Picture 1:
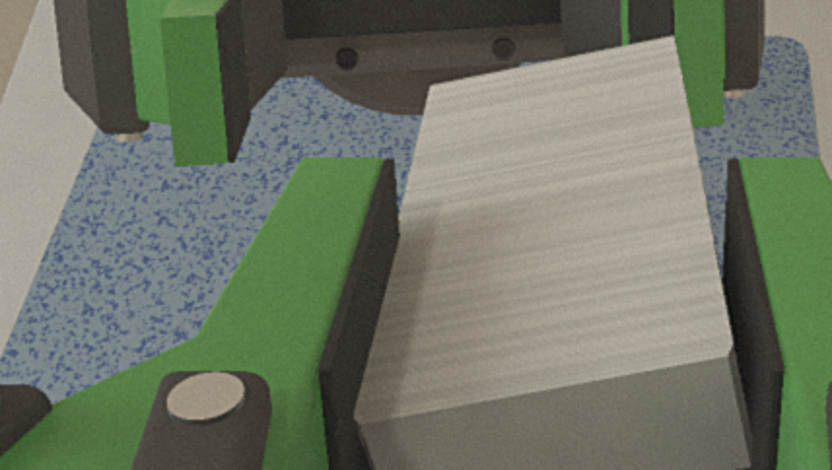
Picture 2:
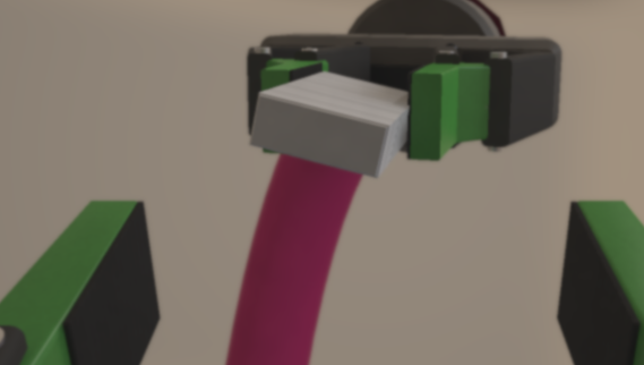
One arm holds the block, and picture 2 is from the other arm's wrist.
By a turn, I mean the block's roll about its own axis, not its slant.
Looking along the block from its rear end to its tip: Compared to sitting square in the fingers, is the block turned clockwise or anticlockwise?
anticlockwise

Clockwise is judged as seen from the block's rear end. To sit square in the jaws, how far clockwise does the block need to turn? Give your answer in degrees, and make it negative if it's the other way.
12

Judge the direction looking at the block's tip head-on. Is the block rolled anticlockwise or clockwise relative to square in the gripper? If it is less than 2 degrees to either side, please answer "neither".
clockwise
